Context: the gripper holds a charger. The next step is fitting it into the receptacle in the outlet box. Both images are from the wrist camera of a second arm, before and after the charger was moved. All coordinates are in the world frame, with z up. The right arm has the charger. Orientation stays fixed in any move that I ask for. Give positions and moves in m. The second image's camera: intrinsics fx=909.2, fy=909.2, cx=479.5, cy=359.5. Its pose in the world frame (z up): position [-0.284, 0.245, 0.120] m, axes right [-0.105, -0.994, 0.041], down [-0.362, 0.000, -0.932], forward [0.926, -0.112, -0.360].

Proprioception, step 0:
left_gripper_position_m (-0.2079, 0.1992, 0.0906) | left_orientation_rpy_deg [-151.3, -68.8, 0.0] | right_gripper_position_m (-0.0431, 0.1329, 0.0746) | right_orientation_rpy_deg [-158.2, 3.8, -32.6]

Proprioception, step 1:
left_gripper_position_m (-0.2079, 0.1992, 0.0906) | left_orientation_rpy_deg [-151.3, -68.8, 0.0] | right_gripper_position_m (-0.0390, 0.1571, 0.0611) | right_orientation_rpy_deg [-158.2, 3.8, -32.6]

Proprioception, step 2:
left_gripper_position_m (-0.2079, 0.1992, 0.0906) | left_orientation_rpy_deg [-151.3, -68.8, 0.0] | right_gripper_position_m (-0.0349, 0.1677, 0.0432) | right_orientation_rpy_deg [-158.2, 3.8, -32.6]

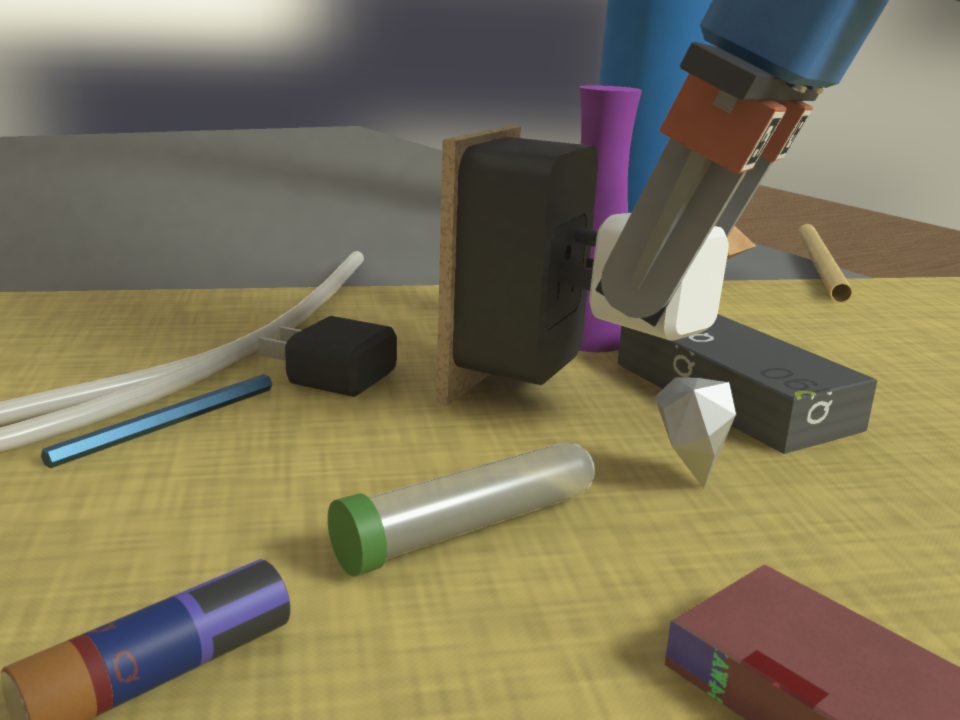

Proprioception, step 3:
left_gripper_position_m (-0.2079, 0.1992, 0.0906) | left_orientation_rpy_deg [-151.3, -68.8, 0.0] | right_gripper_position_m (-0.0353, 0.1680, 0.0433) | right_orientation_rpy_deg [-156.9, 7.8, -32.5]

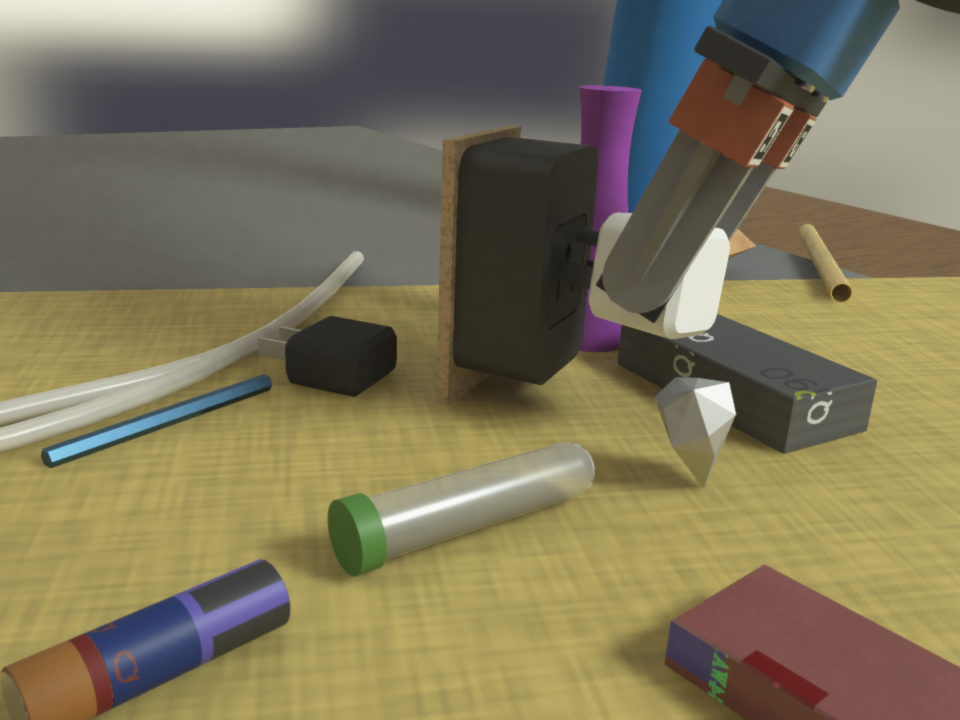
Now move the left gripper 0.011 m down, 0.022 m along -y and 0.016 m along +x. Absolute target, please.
(-0.1919, 0.1772, 0.0796)
